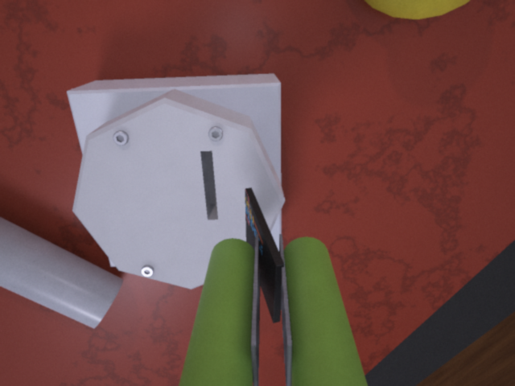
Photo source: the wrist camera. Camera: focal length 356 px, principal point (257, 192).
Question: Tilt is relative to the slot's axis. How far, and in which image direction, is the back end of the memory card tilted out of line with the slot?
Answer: 14° to the right
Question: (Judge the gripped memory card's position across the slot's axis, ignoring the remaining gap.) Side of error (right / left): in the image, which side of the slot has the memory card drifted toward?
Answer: Right
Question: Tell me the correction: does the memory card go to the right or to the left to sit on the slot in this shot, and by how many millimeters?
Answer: To the left, 14 millimeters
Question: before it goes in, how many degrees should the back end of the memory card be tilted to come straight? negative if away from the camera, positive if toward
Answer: +11°
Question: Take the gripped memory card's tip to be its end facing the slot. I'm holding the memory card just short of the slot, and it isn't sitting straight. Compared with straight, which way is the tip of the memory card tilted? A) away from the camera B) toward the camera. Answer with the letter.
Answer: B
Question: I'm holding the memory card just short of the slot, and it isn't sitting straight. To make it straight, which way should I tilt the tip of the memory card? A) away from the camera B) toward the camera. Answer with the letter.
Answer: A
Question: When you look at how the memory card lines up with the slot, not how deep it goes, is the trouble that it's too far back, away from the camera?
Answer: Yes
